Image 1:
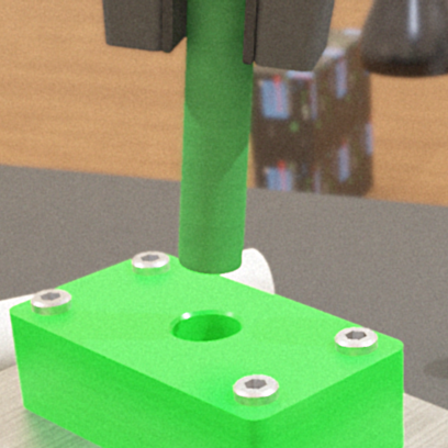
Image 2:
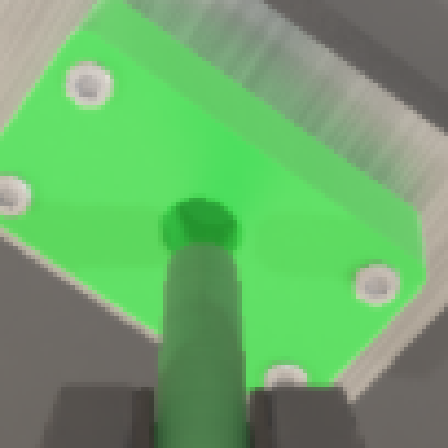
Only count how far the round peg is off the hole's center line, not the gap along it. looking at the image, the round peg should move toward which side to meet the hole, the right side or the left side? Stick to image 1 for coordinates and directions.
the left side
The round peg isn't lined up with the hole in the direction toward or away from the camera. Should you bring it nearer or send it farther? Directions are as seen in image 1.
Farther
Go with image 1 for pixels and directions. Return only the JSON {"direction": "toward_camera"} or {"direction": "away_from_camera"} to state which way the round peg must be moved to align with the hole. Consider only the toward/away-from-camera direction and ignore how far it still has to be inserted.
{"direction": "away_from_camera"}
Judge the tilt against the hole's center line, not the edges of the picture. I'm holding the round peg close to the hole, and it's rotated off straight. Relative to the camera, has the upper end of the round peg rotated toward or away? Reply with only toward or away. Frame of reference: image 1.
toward
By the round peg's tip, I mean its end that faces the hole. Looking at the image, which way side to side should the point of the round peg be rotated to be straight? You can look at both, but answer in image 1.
Right
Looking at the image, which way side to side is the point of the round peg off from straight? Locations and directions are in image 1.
Left
